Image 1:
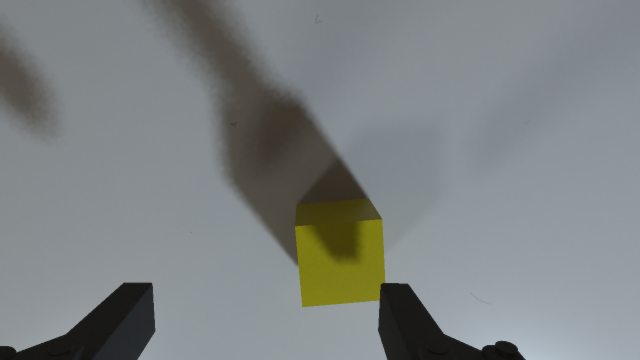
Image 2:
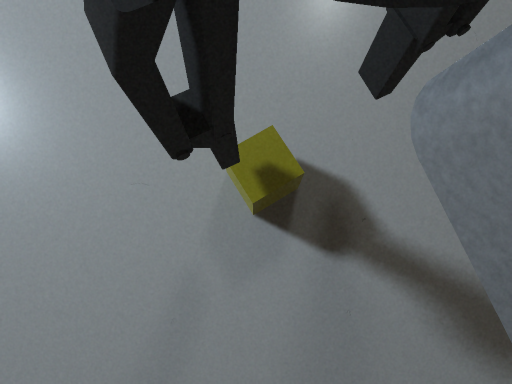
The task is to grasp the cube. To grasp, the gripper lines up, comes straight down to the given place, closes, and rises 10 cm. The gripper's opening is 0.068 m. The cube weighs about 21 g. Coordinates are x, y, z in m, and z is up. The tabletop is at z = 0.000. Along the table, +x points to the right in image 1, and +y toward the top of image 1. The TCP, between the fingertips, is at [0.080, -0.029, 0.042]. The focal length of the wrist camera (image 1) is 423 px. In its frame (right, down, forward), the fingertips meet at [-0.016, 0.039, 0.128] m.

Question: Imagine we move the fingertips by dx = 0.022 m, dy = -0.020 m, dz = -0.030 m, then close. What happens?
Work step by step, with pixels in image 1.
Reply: Open fingertips: [245, 315] and [421, 315]
Their height above the table: 0.011 m
Way in: clear.
Between the pads: nothing. They close 0.004 m to the side of it.
Answer: The fingers miss it, and close on air.

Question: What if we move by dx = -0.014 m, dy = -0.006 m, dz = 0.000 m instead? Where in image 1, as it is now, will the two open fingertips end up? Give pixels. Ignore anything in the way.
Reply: [108, 326] and [333, 326]

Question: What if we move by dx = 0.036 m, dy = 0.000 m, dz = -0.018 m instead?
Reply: [276, 279] and [470, 280]

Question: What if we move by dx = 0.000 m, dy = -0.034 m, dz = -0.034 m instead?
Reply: [190, 344] and [361, 344]

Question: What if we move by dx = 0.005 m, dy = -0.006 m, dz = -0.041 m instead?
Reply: [202, 270] and [372, 271]

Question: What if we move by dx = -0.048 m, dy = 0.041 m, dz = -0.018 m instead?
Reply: [9, 164] and [225, 167]
